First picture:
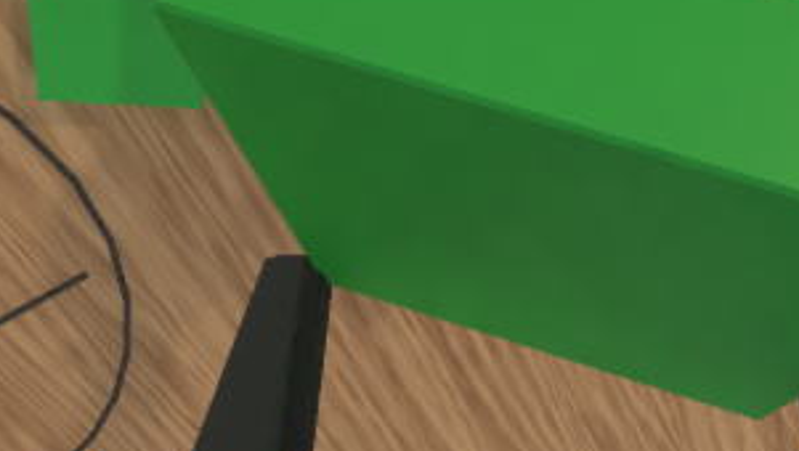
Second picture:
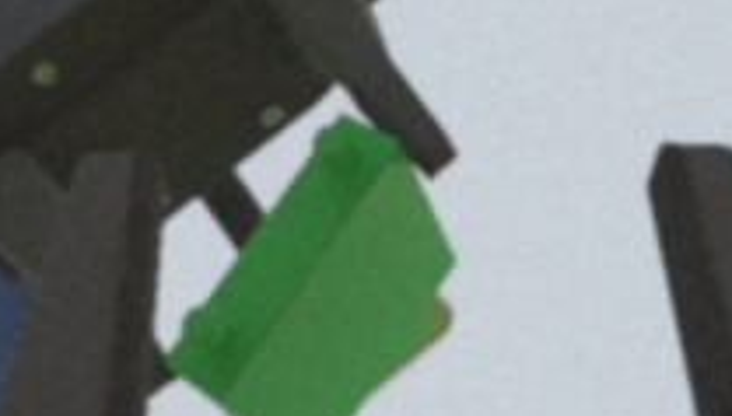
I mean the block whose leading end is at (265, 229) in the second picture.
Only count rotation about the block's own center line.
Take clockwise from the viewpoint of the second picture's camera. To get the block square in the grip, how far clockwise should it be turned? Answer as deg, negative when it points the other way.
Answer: 19
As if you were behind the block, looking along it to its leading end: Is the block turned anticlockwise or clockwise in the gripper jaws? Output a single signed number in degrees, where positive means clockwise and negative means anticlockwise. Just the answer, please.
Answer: 19
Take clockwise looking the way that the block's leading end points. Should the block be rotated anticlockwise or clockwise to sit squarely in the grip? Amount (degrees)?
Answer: 19° anticlockwise
